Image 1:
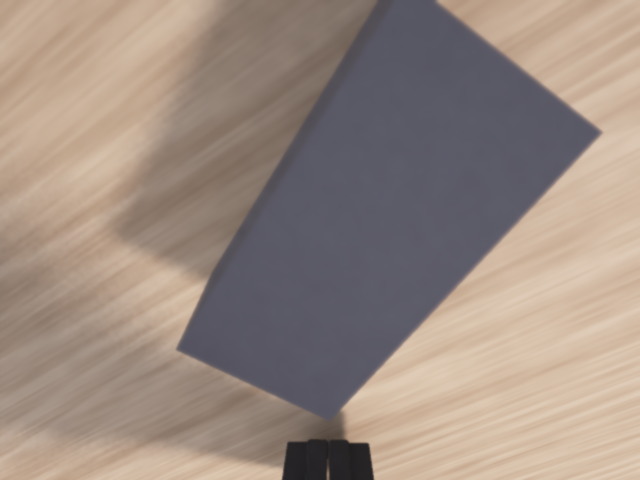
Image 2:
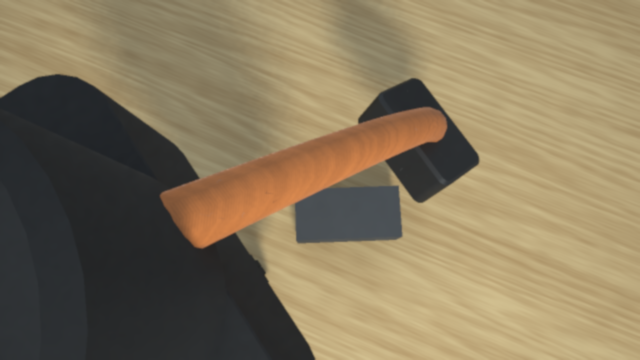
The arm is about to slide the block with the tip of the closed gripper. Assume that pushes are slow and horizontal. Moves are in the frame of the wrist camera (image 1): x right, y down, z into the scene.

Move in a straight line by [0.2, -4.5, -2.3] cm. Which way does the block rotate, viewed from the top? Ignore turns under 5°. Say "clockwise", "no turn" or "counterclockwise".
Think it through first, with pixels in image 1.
The push goes from [328, 469] to [340, 316].
In image 1, it goes mostly up.
The center of mass is at [354, 221]. Projected to the push's height, it's at [353, 209].
The push's line passes through the center of mass.
Pushing up, through the center of mass, slides it with almost no turn.
Answer: no turn

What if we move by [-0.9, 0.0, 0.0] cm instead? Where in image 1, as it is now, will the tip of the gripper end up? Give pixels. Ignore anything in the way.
[294, 468]
